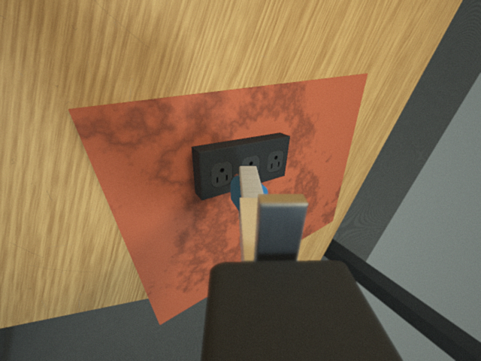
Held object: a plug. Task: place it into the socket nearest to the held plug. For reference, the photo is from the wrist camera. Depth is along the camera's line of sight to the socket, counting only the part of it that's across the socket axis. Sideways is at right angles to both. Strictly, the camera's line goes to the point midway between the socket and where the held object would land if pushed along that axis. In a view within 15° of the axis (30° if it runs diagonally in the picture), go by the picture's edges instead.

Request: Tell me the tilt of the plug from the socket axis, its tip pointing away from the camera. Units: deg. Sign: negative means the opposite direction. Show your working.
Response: If it were straight, the plug would be seen about 42° from end-on
It's seen about 33° from end-on
Its rear end leans 42 - 33 = 9° towards the camera, so its tip points away from the camera
Answer: +9

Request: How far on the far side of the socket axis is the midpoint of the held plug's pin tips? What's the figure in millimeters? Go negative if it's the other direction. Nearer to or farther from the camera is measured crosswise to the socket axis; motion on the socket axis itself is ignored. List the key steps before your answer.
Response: Tip at (236, 181), socket at (222, 174)
Gap along the axis ≈ 38.6 mm
Pushed straight in, it lands at (218, 167)
Its miss has a component of 7.4 px towards the camera
Scale that way ≈ 0.7 px/mm
Offset = 7.4 / 0.7 = 10.6 mm
Answer: -10.6
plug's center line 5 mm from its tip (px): (238, 183)
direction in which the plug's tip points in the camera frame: [-0.36, -0.41, 0.84]
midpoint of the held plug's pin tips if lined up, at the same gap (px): (240, 189)
